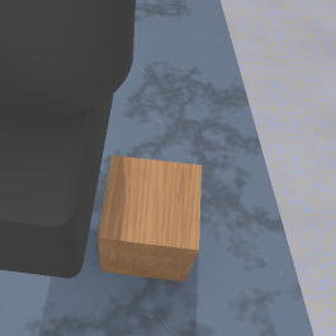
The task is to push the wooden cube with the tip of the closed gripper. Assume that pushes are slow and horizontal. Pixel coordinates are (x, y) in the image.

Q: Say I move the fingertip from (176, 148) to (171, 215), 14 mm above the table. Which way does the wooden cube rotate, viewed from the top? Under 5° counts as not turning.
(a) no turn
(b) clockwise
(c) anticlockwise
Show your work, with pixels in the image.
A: In the image, it goes mostly down.
The center of mass is at (149, 220). Projected to the push's height, it's at (148, 229).
The push's line passes right of the center of mass.
Pushing down, right of the center of mass, turns it clockwise.
Answer: b
